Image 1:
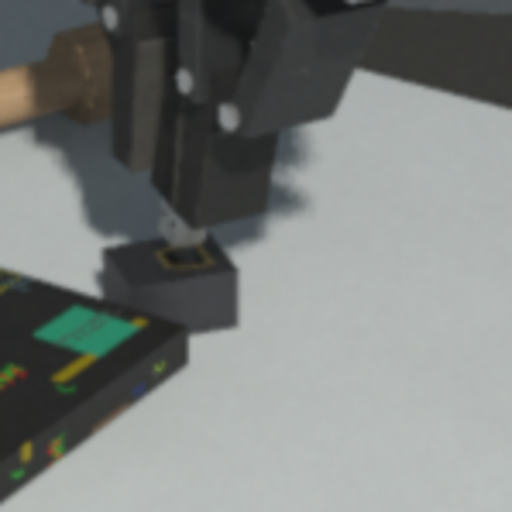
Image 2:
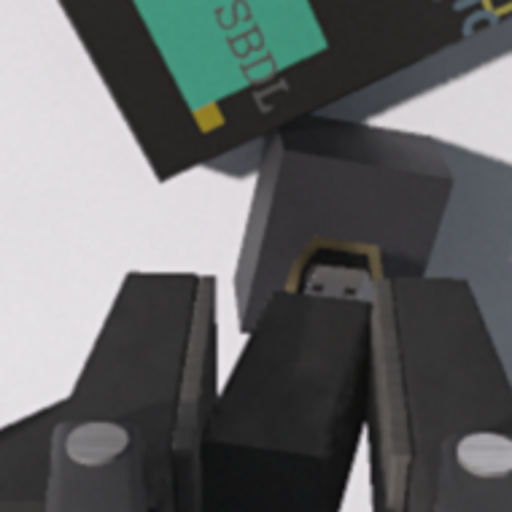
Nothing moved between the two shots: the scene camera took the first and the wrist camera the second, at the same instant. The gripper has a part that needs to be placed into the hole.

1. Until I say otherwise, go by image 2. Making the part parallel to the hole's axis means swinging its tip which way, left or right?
left
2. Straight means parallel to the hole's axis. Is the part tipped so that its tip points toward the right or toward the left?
Its tip points toward the right.
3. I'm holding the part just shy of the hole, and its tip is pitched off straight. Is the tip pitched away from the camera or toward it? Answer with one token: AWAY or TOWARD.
AWAY
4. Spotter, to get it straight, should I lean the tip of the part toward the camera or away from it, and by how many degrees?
Toward the camera, 6.7°
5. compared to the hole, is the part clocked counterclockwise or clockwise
counterclockwise
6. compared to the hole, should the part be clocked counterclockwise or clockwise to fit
clockwise
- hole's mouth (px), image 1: (183, 257)
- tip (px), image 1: (180, 234)
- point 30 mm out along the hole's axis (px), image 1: (183, 125)
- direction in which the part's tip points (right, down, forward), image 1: [-0.12, 0.63, 0.76]
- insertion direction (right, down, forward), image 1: [0.01, 0.83, 0.56]
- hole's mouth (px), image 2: (335, 280)
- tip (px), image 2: (341, 296)
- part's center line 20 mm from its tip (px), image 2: (306, 385)
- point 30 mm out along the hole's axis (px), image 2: (376, 426)
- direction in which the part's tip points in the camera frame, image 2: [0.26, -0.46, 0.85]
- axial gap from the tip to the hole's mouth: 6 mm
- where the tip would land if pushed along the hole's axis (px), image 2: (334, 273)
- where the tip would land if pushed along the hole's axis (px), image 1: (180, 258)
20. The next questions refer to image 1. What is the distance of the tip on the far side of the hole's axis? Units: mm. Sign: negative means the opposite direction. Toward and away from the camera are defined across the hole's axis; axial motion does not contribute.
-1
